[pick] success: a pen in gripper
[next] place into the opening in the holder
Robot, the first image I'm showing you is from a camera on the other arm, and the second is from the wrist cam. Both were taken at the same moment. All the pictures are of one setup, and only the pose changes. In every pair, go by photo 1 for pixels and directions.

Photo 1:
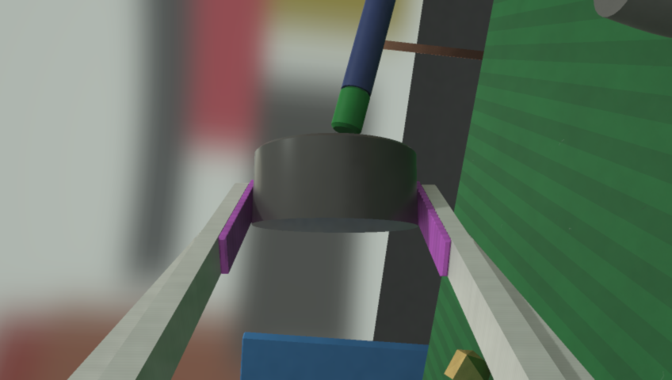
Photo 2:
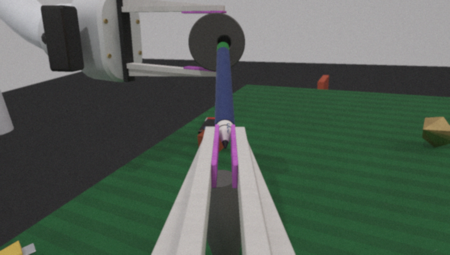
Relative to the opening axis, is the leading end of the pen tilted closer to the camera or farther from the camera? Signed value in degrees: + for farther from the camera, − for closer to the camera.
-1.3

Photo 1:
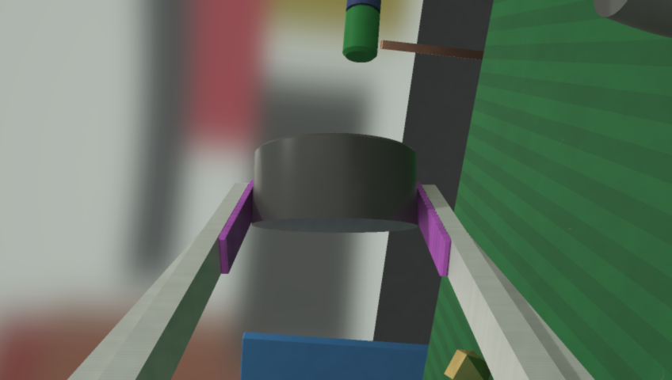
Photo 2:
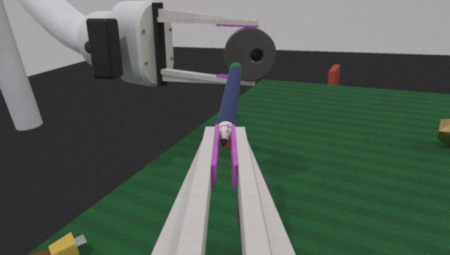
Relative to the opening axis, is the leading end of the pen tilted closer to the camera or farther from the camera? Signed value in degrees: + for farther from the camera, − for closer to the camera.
2.3

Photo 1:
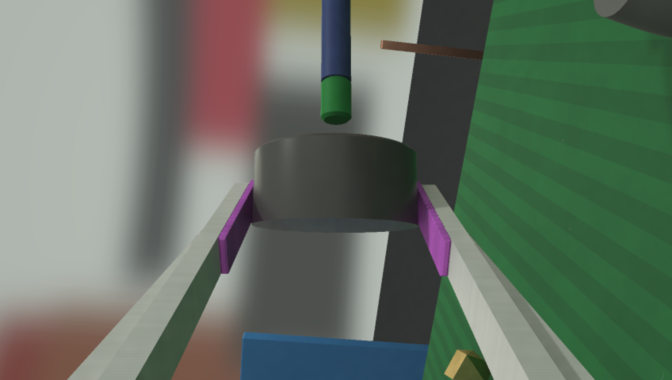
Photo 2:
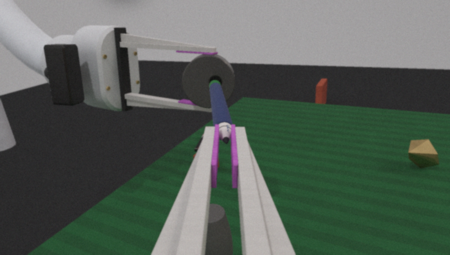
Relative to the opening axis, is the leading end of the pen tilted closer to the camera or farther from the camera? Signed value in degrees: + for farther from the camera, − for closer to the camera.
-4.2

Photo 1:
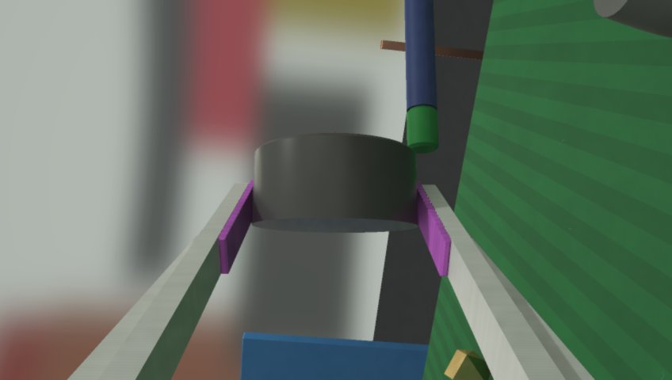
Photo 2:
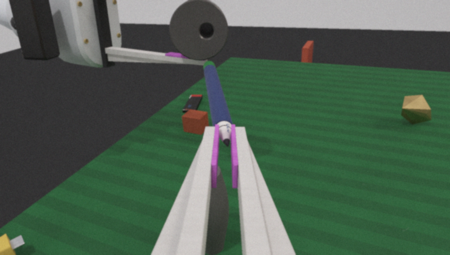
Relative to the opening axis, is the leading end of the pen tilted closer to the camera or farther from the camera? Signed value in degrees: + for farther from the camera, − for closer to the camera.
-3.4
